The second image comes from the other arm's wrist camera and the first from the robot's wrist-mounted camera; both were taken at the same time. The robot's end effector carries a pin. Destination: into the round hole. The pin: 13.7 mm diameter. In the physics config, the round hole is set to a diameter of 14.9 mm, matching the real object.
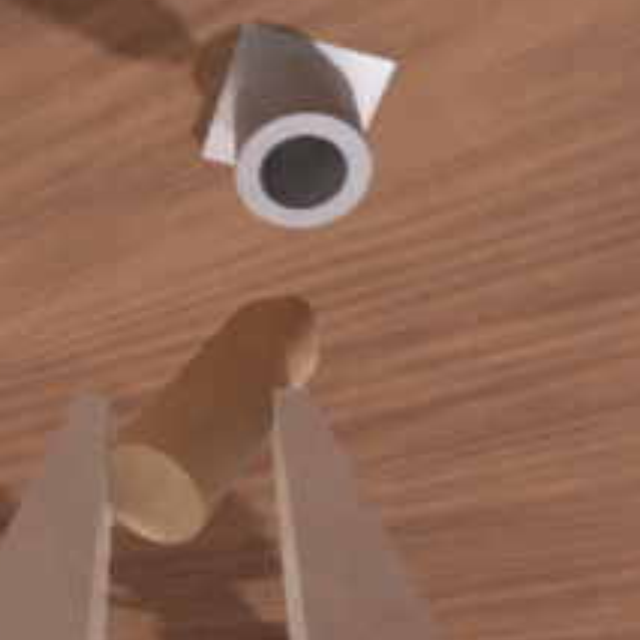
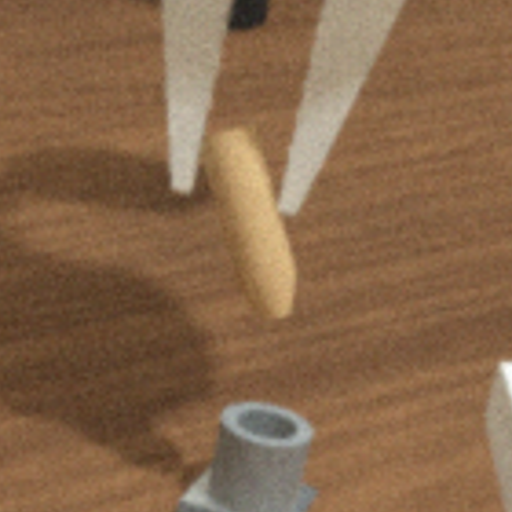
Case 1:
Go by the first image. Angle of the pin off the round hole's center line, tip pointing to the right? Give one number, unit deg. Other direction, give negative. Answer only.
+24

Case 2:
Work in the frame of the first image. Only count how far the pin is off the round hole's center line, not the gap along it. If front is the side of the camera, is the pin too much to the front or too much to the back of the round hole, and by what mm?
Too much to the back, 4 mm.

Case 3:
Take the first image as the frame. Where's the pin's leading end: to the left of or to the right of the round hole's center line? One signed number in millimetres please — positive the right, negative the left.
-4

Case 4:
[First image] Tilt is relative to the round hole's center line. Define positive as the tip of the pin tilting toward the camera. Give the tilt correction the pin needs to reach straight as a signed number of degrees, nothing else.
17
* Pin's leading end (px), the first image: (294, 316)
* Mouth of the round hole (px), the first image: (303, 173)
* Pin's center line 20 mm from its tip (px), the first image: (237, 386)
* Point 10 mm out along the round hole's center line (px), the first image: (308, 209)
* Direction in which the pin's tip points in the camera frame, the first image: [0.42, -0.49, 0.76]
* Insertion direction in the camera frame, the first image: [-0.03, -0.71, 0.70]
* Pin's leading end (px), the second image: (276, 316)
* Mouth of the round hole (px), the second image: (267, 424)
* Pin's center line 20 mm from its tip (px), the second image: (253, 232)
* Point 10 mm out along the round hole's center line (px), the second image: (275, 386)
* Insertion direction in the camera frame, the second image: [-0.18, 0.91, 0.37]
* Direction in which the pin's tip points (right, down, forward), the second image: [0.27, 0.95, 0.13]
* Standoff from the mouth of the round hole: 29 mm
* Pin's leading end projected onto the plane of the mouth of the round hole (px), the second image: (252, 430)
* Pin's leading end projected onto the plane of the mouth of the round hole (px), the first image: (281, 198)

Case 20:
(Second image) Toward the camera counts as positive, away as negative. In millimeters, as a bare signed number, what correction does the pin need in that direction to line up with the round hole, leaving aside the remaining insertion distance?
-5

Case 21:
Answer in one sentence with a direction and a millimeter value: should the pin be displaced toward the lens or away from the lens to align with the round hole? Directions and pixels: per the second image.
It should be displaced 5 mm away from the lens.
